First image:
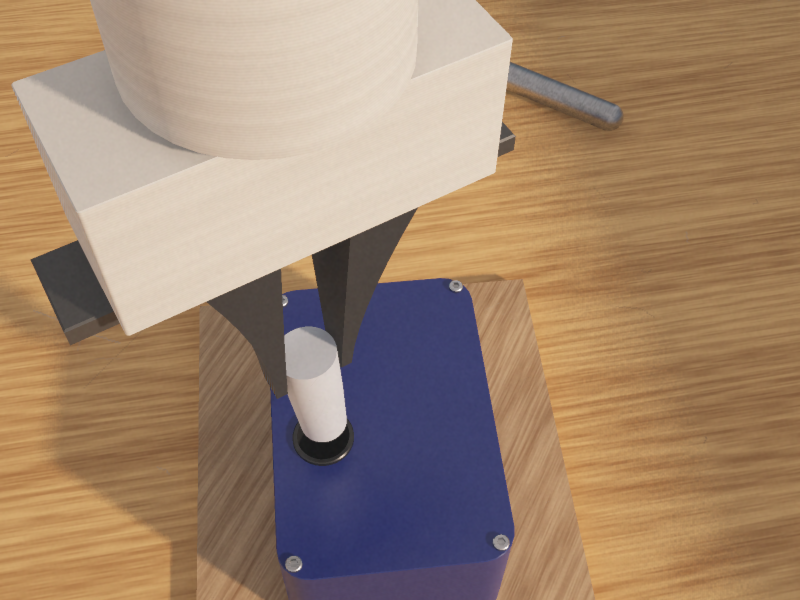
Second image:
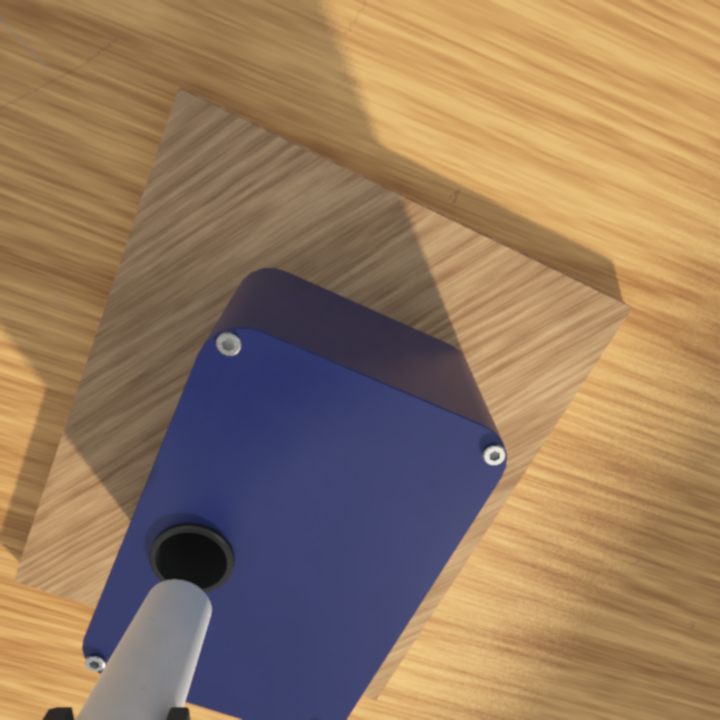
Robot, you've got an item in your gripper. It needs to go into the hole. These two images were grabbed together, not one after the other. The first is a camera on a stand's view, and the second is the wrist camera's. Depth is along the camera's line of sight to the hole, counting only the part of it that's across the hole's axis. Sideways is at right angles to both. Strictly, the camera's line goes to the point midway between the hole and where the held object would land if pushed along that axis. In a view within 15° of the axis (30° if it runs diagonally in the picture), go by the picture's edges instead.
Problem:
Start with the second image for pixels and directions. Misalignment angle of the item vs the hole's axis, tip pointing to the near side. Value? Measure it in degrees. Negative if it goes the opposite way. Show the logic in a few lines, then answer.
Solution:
Tip at (179, 606)
20 mm back along its center line: (148, 675)
If it were straight, that would be at (155, 677)
The difference has a component of 0.5 px to the near side
At about 3.57 px/mm, that's 0.5 / 3.57 = 0.1 mm
Its tail end leans asin(0.1 / 20) = 0° that way
So: 0
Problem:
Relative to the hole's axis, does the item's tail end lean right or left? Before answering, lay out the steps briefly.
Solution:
Tip at (179, 606)
20 mm back along its center line: (148, 675)
If it were straight, that would be at (155, 677)
The difference has a component of 6.5 px left
At about 4.92 px/mm, that's 6.5 / 4.92 = 1.3 mm
Its tail end leans asin(1.3 / 20) = 4° that way, so its tip points right
So: Left
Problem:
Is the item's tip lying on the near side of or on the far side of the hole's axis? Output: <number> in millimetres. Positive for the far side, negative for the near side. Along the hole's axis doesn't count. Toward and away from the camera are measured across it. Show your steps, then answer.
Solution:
The second image: tip at (179, 606), hole at (191, 561)
The first image: tip at (323, 421), hole at (323, 435)
Let g be the gap along the axis, d the offset away from the second image's camera, and s the offset to the right in the second image
s ≈ 0.7 mm
In the second image it looks 10.2 mm out along the axis: 0.66 g + 0.75 d = 10.2
In the first image it looks 4.6 mm out along the axis: 0.46 g - 0.89 d + 0.03 s = 4.6
Solving: g = 13.4 mm, d = 1.8 mm
So: 1.8
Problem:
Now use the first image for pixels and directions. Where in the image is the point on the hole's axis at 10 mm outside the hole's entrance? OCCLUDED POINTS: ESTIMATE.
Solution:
(321, 421)
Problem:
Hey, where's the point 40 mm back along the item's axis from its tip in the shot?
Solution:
(307, 359)
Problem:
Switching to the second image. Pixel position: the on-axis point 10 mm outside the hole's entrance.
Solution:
(181, 589)
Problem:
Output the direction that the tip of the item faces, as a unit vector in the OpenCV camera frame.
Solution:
[0.04, -0.35, 0.94]
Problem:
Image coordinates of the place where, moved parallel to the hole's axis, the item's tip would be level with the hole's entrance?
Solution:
(192, 567)
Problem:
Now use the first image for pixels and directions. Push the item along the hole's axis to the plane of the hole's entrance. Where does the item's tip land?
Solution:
(325, 439)
